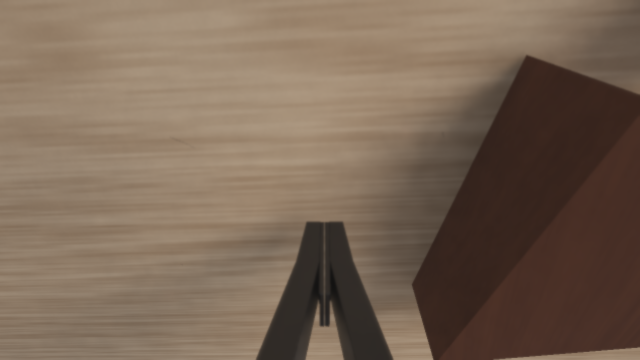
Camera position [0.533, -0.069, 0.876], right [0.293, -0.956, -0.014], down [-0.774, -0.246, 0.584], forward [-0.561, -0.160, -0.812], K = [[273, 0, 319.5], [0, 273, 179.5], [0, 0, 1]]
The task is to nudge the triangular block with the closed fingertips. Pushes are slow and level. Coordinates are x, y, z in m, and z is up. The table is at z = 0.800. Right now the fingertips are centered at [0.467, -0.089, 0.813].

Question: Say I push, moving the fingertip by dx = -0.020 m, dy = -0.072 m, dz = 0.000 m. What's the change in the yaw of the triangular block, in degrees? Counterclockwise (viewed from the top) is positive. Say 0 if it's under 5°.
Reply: 36

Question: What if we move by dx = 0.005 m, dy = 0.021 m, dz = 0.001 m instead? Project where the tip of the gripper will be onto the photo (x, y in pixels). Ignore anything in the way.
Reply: [266, 217]

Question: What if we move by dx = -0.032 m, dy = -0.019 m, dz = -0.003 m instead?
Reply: [346, 292]

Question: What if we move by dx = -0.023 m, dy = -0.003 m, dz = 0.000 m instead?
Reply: [314, 280]
